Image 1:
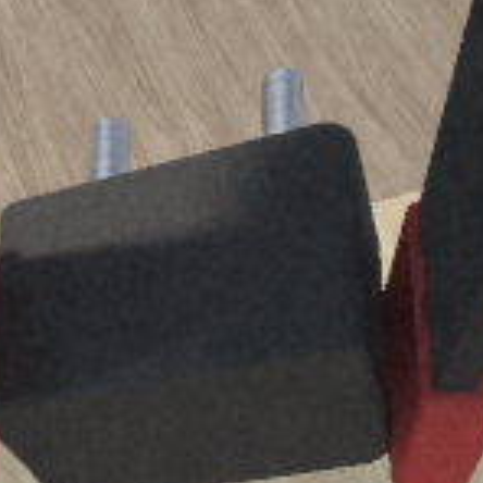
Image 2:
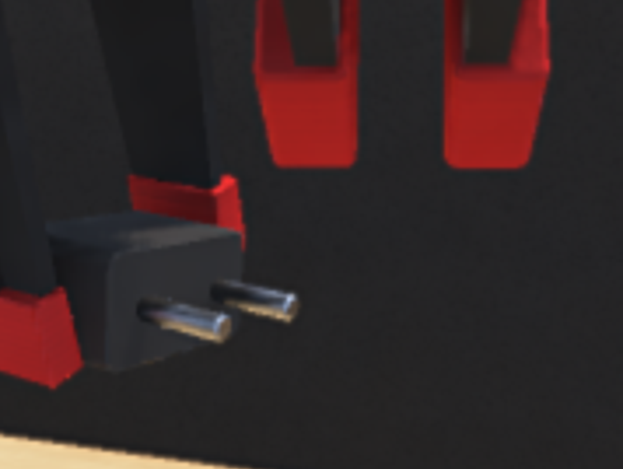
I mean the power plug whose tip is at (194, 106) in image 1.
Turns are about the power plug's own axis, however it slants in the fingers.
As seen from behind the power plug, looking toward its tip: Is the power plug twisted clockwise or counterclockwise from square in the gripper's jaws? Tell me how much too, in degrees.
counterclockwise, 18°
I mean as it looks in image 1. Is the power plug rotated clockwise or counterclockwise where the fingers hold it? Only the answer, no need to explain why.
counterclockwise
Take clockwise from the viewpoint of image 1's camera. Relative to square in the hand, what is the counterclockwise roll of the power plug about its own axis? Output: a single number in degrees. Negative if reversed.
18
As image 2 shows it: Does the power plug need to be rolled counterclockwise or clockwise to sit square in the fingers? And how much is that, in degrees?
counterclockwise, 18°
